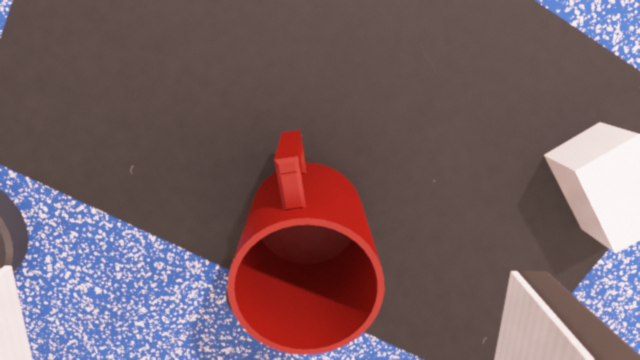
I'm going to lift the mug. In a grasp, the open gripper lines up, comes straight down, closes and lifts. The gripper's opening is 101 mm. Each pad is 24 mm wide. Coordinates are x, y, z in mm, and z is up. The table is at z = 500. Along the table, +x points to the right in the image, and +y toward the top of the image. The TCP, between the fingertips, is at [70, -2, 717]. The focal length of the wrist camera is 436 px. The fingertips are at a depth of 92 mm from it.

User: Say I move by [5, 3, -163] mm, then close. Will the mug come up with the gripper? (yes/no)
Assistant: yes

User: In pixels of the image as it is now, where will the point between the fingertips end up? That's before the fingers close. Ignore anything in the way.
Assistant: [301, 134]

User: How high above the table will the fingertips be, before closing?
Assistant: 55 mm
